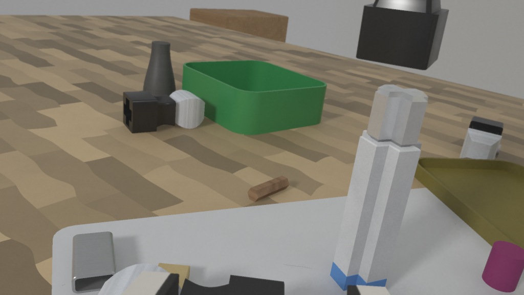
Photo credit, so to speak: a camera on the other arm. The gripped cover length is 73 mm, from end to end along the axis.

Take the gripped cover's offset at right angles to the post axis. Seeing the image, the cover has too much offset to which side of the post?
The left

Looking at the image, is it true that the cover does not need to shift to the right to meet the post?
No

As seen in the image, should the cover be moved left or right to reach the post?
Right

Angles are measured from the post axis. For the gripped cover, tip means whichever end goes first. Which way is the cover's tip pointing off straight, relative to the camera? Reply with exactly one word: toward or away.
away

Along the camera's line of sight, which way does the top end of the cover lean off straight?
Toward the camera

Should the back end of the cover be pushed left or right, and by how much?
Right, 2°

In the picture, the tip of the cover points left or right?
right
